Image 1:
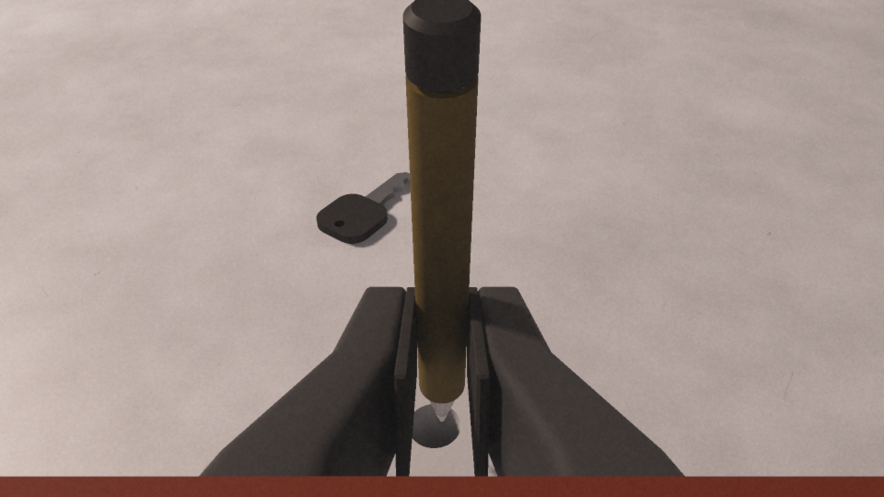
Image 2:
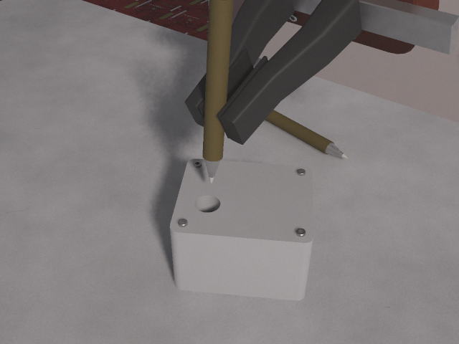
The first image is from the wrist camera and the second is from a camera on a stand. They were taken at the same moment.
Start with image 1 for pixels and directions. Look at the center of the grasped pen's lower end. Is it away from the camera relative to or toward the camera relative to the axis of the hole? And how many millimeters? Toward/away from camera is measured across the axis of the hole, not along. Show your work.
Image 1: lower end at x=442, y=419, hole at x=434, y=425
Image 2: lower end at x=211, y=182, hole at x=207, y=203
Let g be the gap along the axis, d the offset away from image 1's camera, and s the offset to the right in image 1
s ≈ 1.7 mm
In image 1 it looks 1.1 mm out along the axis: 0.58 g + 0.82 d - 0.01 s = 1.1
In image 2 it looks 9.7 mm out along the axis: 0.74 g - 0.51 d + 0.44 s = 9.7
Solving: g = 8.8 mm, d = -4.8 mm
Answer: Toward, 4.8 mm
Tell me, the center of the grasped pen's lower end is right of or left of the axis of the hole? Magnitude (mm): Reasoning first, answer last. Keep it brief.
Lower end at x=442, y=419, hole at x=434, y=425
Gap along the axis ≈ 8.7 mm
Pushed straight in, it lands at x=442, y=443
Its miss has a component of 7.5 px right
Scale that way ≈ 4.53 px/mm
Offset = 7.5 / 4.53 = 1.7 mm
Answer: Right, 1.7 mm
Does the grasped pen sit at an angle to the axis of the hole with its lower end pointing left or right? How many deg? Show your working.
Lower end at x=442, y=419
50 mm back along its center line: x=442, y=259
If it were straight, that would be at x=437, y=236
The difference has a component of 4.0 px right
At about 6.21 px/mm, that's 4.0 / 6.21 = 0.6 mm
Its top leans asin(0.6 / 50) = 1° that way, so its lower end points left
Answer: Left, 1 deg
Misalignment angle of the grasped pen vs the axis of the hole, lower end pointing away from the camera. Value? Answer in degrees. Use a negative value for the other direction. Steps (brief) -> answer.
If it were straight, the grasped pen would be seen about 36° from end-on
It's seen about 29° from end-on
Its top leans 36 - 29 = 7° toward the camera, so its lower end points away from the camera
Answer: +7
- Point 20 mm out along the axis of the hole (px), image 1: x=432, y=367
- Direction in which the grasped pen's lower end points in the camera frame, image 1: [0.00, 0.68, 0.73]
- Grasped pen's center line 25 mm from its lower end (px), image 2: x=213, y=134
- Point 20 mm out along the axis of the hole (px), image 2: x=206, y=169
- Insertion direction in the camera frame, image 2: [-0.01, 0.78, 0.63]
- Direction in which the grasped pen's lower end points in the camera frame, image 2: [-0.06, 0.83, 0.55]
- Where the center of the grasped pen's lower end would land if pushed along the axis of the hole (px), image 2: x=211, y=196
